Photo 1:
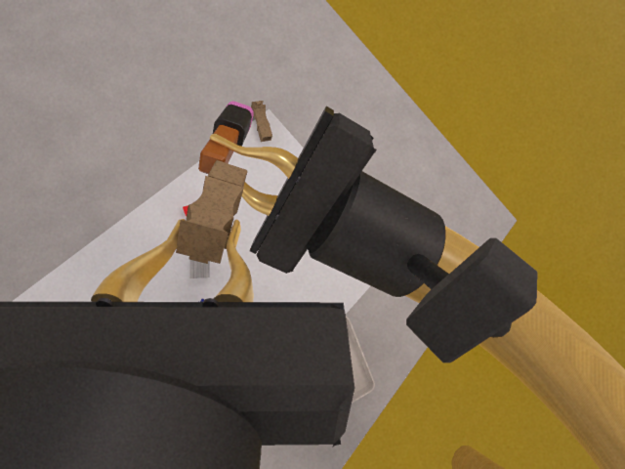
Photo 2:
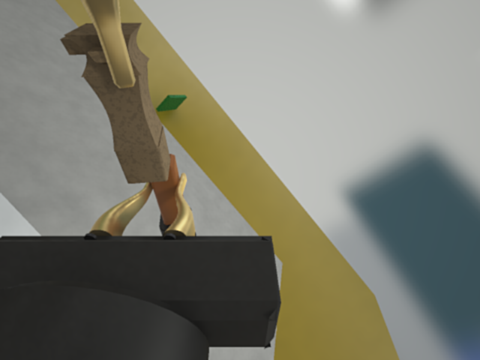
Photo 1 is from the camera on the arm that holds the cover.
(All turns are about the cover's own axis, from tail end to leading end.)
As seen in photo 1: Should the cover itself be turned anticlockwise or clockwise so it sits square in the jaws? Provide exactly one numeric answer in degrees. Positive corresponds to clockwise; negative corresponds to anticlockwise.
-18.9
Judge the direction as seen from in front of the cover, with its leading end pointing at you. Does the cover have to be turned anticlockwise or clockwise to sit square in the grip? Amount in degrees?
Clockwise, 18.9°
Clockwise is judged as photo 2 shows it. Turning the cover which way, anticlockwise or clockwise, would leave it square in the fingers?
Anticlockwise
